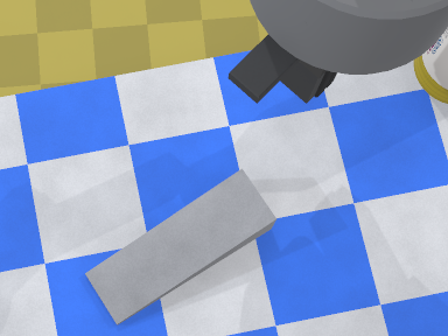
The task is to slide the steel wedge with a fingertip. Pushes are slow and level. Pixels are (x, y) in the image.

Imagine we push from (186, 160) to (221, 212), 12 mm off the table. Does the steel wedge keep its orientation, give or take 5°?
No.
